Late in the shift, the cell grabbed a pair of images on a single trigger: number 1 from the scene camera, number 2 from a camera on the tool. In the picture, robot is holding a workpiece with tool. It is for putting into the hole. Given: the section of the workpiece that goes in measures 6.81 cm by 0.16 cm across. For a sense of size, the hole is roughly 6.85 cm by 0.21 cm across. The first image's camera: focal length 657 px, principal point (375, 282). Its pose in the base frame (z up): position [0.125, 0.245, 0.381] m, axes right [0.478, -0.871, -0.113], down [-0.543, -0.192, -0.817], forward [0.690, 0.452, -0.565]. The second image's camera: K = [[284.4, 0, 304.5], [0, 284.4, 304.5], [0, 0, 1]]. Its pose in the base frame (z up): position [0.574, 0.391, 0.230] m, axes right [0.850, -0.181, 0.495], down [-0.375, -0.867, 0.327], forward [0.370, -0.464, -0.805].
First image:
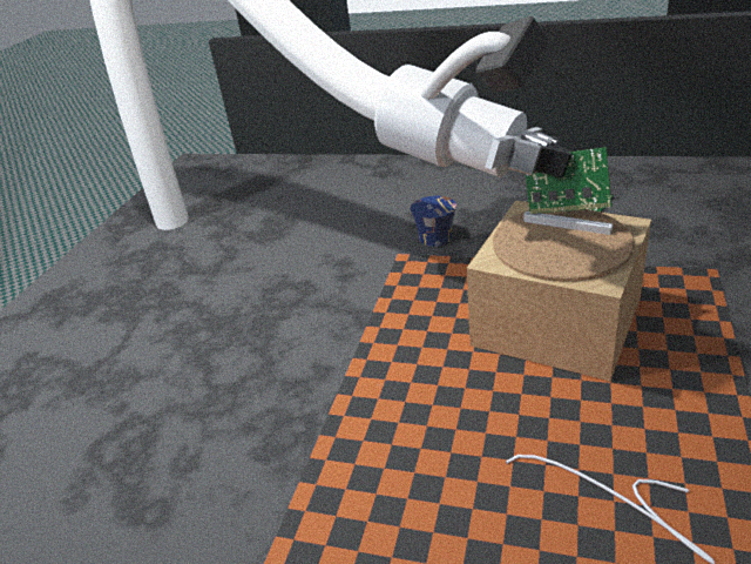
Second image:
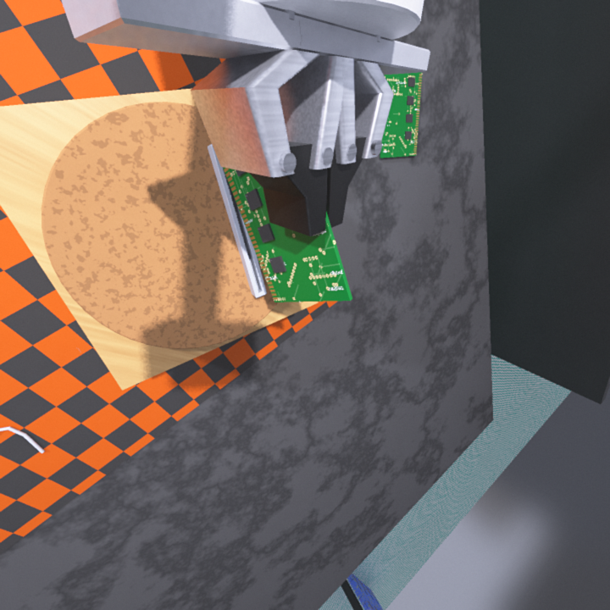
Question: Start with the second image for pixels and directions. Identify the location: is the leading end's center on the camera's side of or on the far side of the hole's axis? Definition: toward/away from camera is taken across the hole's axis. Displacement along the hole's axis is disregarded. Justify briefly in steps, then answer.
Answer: The second image: leading end at (249, 234), hole at (242, 229)
The first image: leading end at (569, 210), hole at (567, 219)
Let g be the gap along the axis, d the offset away from the second image's camera, and s the offset downward in the second image
s ≈ 1.2 mm
In the second image it looks 3.6 mm out along the axis: 0.33 g + 0.95 d - 0.01 s = 3.6
In the first image it looks 7.0 mm out along the axis: 0.87 g + 0.33 d - 0.37 s = 7.0
Solving: g = 8.2 mm, d = 1.0 mm
So: Far side
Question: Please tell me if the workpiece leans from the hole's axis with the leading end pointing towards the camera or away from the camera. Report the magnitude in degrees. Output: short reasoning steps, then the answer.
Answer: Leading end at (249, 234)
10 mm back along its center line: (261, 229)
If it were straight, that would be at (257, 237)
The difference has a component of 2.2 px away from the camera
At about 2.2 px/mm, that's 2.2 / 2.2 = 1.0 mm
Its tail end leans asin(1.0 / 10) = 6° that way, so its leading end points towards the camera
So: Towards, 6°
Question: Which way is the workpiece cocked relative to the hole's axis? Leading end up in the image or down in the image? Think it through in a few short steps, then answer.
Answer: Leading end at (249, 234)
10 mm back along its center line: (261, 229)
If it were straight, that would be at (257, 237)
The difference has a component of 8.4 px up in the image
At about 2.35 px/mm, that's 8.4 / 2.35 = 3.6 mm
Its tail end leans asin(3.6 / 10) = 21° that way, so its leading end points down in the image
So: Down
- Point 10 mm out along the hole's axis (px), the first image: (567, 208)
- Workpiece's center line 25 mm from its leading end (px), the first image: (566, 180)
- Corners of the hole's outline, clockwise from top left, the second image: (218, 151), (223, 150), (262, 290), (258, 291)
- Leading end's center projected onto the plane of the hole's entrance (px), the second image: (244, 232)
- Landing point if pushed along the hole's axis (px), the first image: (569, 219)
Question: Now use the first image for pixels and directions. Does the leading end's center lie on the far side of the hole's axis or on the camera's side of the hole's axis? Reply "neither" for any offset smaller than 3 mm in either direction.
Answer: neither
